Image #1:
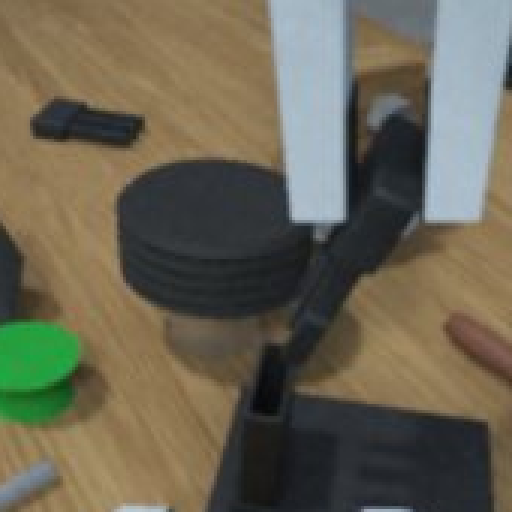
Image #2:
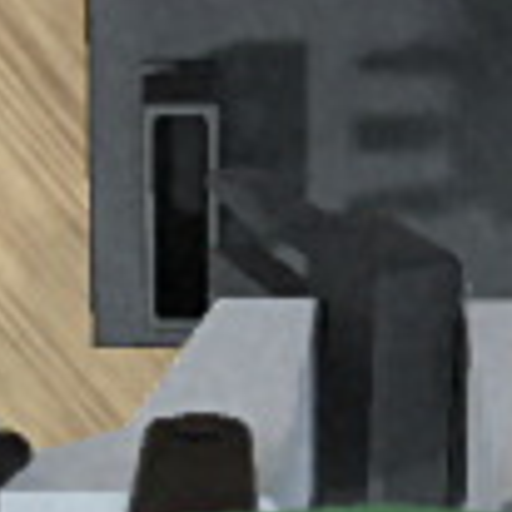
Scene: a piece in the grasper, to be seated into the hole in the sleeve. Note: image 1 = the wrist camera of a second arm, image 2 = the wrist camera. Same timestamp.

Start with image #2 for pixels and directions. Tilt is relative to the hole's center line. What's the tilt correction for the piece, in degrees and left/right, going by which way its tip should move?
19° right
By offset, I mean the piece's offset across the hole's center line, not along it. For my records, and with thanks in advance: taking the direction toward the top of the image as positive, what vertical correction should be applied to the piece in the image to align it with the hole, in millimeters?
+2 mm
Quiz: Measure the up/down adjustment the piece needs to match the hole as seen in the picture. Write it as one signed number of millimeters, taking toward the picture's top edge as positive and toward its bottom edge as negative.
+2 mm
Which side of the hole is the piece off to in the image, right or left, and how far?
Right, 5 mm
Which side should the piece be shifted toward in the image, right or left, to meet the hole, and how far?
Left, 5 mm
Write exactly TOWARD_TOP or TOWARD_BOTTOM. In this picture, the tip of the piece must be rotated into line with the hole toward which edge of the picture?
TOWARD_BOTTOM
